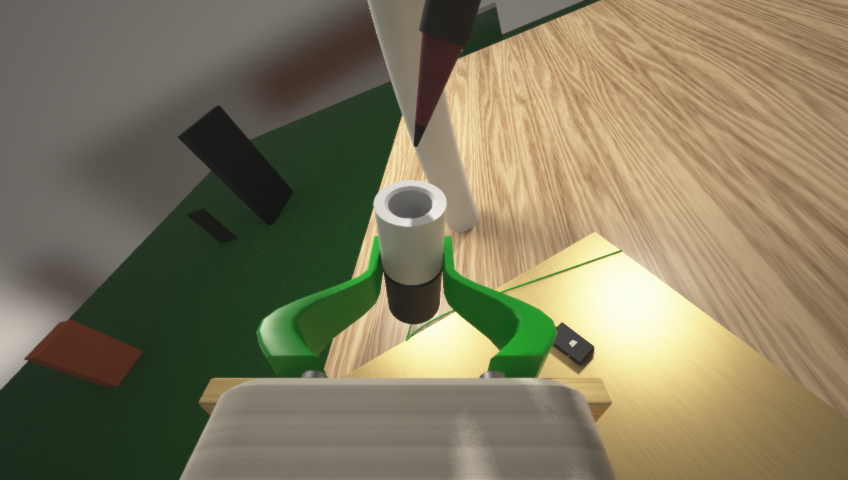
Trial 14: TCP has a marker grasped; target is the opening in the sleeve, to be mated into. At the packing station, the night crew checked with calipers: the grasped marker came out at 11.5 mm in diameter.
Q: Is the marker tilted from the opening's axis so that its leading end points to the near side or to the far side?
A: Near side
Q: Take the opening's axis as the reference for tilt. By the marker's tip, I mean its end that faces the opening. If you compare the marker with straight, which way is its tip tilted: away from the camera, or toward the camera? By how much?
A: Toward the camera, 6.8 degrees
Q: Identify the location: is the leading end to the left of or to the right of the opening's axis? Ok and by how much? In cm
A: 0.2 cm right
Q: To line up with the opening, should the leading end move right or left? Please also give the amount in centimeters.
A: 0.2 cm left
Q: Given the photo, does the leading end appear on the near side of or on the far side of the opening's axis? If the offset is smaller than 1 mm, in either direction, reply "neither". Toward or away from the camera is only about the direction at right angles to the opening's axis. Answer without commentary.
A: Far side
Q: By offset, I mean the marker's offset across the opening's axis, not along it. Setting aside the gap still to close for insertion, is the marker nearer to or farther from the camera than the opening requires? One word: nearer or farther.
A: farther
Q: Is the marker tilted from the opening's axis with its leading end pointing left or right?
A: Left
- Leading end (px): [415, 146]
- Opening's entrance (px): [410, 201]
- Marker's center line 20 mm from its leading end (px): [435, 67]
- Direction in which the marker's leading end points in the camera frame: [-0.26, 0.76, 0.60]
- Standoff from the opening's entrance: 1.2 cm
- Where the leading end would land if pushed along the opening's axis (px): [416, 181]
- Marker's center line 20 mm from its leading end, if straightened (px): [413, 67]
